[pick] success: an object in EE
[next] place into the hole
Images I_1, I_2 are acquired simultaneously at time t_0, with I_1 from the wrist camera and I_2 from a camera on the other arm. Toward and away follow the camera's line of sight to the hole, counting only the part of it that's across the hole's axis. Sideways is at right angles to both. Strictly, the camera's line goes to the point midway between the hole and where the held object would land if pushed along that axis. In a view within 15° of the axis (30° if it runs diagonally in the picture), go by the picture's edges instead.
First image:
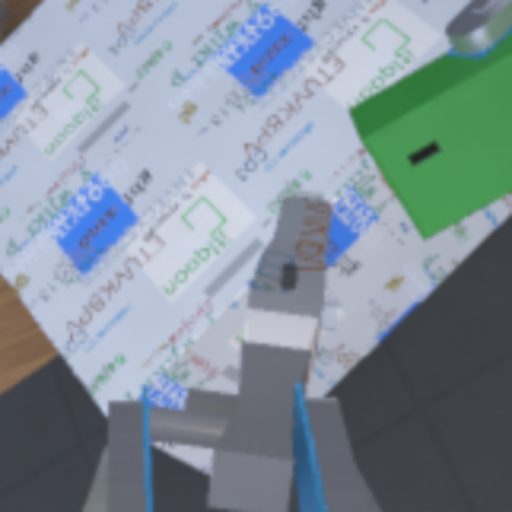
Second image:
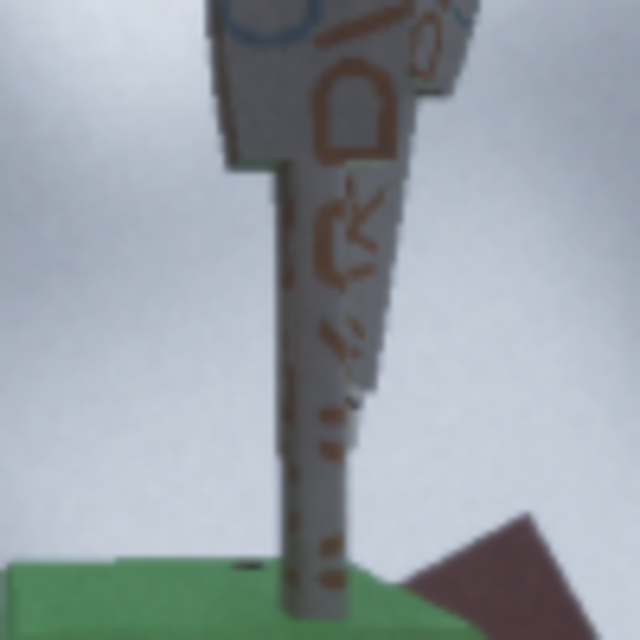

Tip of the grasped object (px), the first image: (309, 196)
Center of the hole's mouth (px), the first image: (424, 153)
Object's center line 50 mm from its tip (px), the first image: (283, 324)
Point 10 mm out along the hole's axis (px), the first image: (435, 177)
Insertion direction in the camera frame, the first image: [-0.02, -0.62, 0.79]
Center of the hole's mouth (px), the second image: (248, 564)
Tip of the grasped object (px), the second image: (328, 443)
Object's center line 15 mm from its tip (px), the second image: (356, 260)
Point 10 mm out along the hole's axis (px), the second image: (247, 423)
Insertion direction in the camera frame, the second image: [0.02, 0.99, 0.15]
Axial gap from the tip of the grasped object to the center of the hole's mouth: 7.9 mm
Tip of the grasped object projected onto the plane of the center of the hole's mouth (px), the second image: (329, 543)
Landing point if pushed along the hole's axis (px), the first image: (303, 177)
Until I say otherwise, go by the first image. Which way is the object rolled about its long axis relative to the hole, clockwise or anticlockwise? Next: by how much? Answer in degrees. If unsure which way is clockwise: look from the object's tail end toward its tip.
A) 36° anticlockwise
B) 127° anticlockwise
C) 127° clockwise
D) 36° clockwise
D
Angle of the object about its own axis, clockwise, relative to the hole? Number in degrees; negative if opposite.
+36
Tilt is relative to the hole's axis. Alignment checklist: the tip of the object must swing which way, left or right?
left
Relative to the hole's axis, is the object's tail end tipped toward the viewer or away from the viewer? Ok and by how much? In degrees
Toward, 9°
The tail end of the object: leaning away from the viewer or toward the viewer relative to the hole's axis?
Toward
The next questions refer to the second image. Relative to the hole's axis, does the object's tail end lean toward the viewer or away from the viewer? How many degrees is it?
Away, 9°
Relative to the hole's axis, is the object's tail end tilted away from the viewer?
Yes
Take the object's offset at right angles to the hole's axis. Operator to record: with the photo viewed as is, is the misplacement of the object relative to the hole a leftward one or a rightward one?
Rightward
